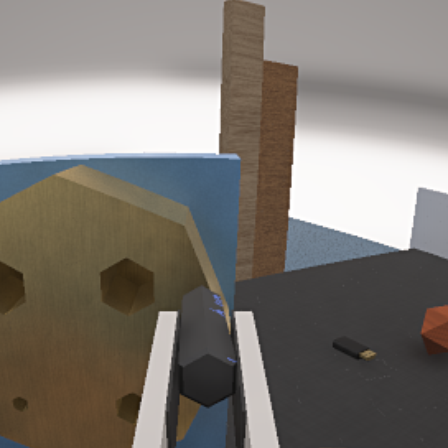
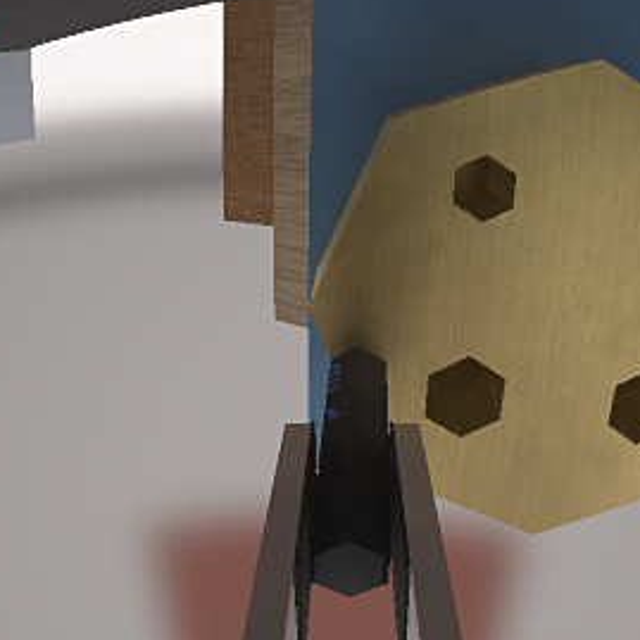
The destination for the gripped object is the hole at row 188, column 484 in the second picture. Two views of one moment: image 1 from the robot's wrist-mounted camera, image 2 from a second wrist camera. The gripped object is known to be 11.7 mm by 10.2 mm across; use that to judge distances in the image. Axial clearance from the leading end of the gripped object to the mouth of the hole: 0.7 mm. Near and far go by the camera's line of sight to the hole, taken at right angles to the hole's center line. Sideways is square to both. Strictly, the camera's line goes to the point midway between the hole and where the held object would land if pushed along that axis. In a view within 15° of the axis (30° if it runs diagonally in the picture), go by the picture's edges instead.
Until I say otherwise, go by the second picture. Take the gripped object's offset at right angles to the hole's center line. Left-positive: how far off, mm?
32 mm
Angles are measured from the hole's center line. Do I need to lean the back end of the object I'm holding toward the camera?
Yes.
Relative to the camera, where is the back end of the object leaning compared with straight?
Away from the camera
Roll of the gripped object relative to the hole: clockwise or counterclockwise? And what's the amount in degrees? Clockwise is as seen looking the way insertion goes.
counterclockwise, 2 degrees
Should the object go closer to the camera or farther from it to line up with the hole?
Closer
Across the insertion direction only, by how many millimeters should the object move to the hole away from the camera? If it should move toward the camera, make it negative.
-25 mm
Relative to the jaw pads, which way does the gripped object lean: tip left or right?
right
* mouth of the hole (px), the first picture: [133, 409]
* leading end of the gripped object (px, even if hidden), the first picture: [201, 305]
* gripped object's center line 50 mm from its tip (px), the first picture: [207, 378]
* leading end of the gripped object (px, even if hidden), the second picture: [358, 373]
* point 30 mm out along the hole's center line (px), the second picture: [525, 216]
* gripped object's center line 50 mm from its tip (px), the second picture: [349, 565]
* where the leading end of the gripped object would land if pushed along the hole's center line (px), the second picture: [358, 371]
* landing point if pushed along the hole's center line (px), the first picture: [201, 304]
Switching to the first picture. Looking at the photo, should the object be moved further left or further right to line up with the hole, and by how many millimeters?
Further left, 15 mm
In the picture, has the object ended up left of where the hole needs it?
No
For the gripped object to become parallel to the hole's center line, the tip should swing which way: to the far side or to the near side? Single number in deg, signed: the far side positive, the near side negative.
-7
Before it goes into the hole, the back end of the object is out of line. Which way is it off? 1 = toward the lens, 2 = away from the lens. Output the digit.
1
